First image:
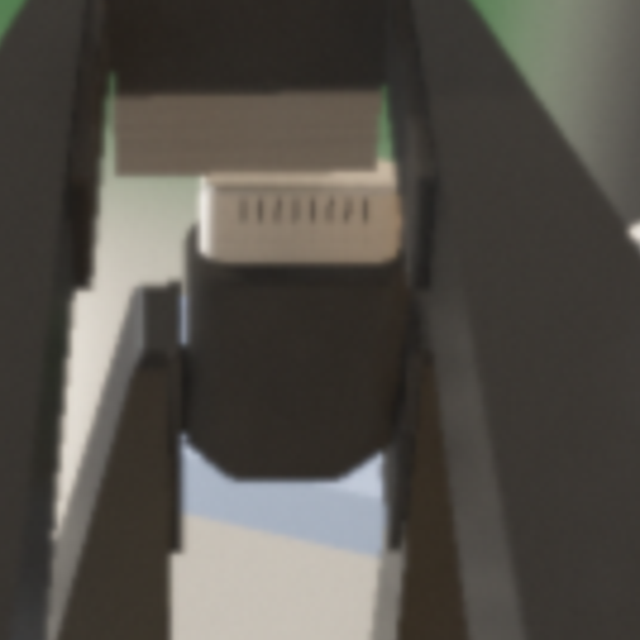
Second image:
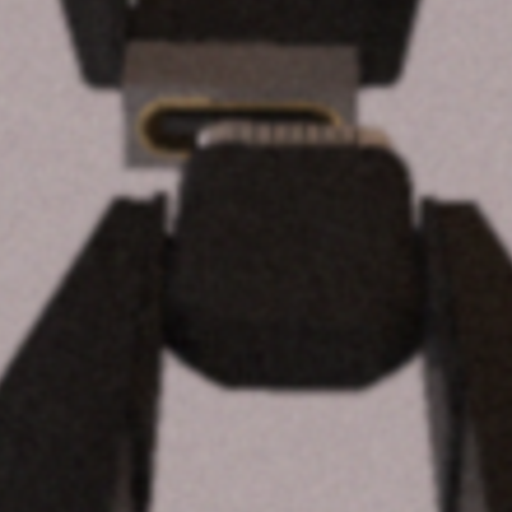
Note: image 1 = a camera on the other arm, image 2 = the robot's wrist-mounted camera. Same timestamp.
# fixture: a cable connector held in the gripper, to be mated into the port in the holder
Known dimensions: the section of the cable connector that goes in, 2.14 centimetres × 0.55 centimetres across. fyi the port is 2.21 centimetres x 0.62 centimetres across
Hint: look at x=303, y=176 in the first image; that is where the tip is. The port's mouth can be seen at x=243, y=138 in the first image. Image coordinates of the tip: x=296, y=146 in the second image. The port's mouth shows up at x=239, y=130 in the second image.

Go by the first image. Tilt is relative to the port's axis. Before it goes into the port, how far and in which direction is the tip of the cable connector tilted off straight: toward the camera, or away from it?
3° away from the camera
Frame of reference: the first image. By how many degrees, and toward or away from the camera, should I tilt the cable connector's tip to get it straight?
3 degrees, toward the camera.
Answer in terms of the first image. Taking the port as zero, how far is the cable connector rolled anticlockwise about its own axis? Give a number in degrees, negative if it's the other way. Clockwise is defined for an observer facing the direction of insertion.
1
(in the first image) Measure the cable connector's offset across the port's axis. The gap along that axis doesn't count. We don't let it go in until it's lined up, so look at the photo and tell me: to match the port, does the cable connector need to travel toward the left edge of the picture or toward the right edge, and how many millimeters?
Toward the left edge, 6.4 mm
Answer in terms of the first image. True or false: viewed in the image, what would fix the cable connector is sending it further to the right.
False
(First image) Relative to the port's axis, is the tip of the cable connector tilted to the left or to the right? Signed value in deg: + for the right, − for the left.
1
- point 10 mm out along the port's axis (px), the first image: x=242, y=204
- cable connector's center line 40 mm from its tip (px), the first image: x=287, y=429
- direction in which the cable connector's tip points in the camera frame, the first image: [0.02, -0.79, -0.61]
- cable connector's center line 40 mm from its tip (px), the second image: x=292, y=329
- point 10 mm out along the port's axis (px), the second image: x=238, y=173
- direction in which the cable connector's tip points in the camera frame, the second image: [0.04, -0.49, 0.87]
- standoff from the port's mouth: 5.0 mm
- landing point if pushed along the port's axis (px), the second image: x=296, y=125
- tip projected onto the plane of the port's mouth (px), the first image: x=305, y=141
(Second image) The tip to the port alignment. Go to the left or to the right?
left
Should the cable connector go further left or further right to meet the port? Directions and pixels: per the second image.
left
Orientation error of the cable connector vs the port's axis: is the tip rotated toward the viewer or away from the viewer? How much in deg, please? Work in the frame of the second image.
away, 3 deg
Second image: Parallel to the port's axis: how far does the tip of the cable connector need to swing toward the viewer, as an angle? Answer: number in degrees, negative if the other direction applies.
3
